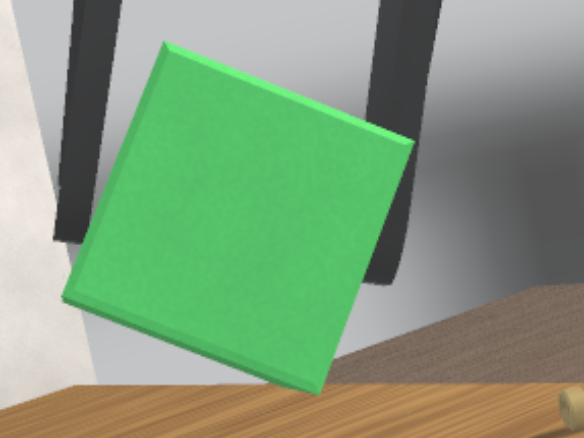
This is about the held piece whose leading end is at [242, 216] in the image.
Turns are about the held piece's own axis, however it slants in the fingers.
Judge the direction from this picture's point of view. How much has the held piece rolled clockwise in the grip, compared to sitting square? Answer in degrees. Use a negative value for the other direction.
13.6

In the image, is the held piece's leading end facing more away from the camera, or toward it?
Toward

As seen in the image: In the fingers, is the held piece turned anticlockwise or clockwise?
Clockwise

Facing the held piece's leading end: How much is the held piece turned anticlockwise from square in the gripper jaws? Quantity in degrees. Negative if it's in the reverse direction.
-13.6

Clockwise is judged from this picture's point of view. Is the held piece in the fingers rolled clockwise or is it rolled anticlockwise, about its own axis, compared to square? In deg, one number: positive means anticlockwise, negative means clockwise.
-13.6
